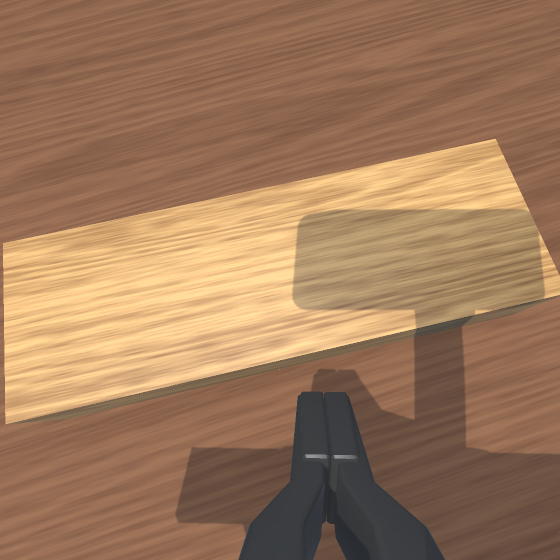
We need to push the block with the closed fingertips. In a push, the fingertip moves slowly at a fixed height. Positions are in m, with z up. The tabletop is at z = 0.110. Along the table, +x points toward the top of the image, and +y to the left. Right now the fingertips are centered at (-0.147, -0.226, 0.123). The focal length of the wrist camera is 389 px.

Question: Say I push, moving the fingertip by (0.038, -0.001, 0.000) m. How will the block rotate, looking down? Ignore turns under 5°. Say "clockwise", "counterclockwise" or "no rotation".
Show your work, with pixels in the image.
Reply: The push goes from (321, 423) to (321, 289).
In the image, it goes mostly up.
The center of mass is at (276, 281).
The push's line passes right of the center of mass.
Pushing up, right of the center of mass, turns it counterclockwise.
Answer: counterclockwise
